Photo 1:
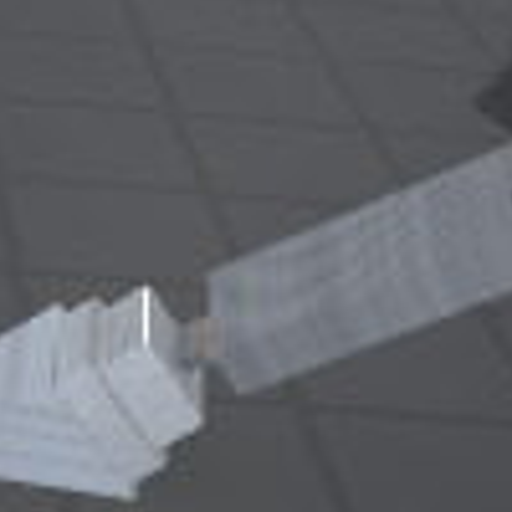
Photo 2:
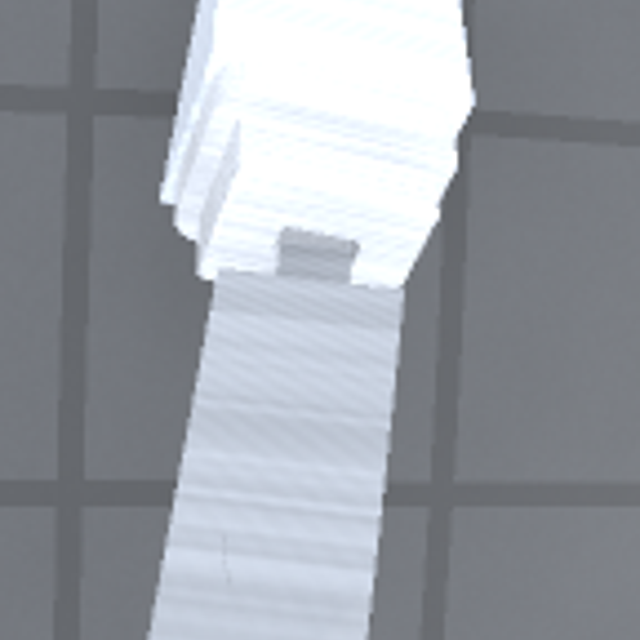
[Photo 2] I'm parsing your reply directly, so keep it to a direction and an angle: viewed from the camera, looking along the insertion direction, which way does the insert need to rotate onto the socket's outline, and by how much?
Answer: clockwise 15°

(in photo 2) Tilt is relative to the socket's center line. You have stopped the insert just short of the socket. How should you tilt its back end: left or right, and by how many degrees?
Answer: Right, 8°

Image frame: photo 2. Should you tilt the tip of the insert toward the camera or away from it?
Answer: away

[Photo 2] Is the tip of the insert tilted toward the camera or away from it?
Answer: toward

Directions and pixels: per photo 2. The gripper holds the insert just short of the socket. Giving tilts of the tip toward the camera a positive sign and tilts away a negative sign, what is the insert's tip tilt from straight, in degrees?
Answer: +4°
